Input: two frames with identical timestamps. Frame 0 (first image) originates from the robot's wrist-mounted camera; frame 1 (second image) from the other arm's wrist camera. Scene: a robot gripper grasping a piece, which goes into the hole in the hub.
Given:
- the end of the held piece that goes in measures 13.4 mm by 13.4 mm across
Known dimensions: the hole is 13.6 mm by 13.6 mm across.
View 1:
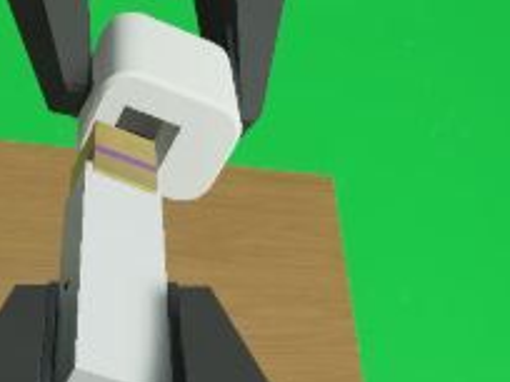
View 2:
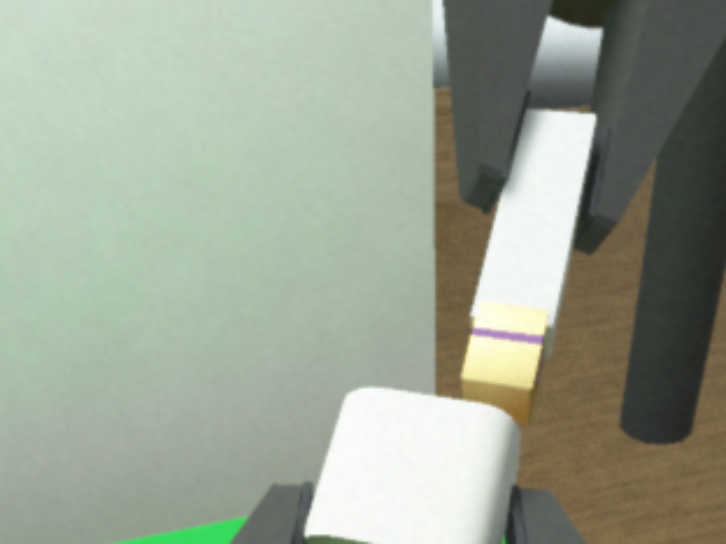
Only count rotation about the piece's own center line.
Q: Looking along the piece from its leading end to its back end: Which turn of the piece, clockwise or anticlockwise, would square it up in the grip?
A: clockwise
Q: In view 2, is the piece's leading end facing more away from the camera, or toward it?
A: toward
